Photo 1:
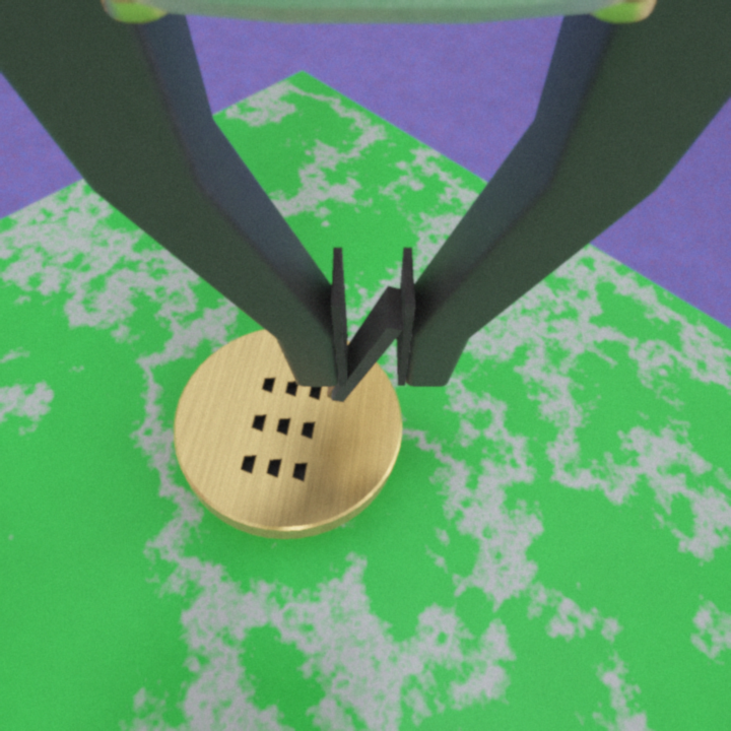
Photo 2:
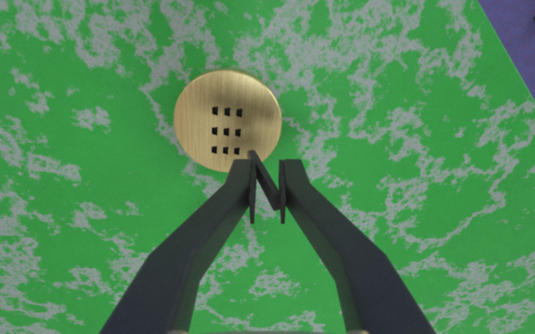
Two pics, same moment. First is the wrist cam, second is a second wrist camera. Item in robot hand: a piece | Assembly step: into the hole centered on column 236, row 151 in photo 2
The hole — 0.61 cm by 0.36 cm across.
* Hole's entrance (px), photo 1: (299, 471)
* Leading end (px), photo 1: (333, 391)
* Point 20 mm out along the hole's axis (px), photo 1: (298, 441)
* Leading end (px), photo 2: (249, 153)
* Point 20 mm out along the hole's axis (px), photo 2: (236, 165)
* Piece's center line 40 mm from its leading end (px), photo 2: (275, 199)
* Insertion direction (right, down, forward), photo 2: [-0.10, -0.49, 0.86]
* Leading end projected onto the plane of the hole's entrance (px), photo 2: (248, 134)
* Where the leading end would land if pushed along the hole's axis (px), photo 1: (329, 435)

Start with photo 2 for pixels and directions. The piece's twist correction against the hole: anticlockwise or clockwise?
The twist correction is clockwise.

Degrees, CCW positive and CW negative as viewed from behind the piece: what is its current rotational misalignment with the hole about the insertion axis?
7°

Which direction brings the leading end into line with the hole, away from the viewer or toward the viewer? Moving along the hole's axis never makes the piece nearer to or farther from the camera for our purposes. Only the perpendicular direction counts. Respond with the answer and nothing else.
Away

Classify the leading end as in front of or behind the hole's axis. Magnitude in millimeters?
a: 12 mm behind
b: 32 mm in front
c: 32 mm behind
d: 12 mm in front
d

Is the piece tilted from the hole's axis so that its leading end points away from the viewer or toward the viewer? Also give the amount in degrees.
Toward, 6°

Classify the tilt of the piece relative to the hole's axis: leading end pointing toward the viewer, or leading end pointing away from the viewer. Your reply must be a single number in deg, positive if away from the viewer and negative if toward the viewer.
-6

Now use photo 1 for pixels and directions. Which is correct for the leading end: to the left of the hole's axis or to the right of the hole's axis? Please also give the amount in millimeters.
Right, 8 mm
